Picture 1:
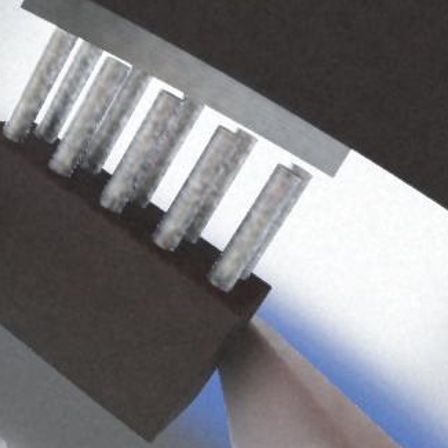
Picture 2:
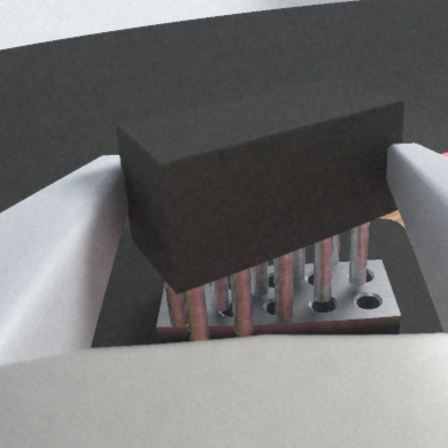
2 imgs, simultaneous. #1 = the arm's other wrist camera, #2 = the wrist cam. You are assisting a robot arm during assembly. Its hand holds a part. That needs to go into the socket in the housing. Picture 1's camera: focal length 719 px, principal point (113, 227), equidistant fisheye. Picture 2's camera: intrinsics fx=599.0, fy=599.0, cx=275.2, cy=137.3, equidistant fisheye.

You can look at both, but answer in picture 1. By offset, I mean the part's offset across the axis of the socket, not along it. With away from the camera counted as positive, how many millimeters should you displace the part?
3.7 mm
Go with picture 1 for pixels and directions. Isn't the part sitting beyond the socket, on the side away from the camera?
No
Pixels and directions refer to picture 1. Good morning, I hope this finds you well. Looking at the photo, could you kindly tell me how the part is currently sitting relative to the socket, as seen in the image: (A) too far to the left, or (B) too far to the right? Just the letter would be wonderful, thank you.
B
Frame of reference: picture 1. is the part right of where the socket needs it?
yes
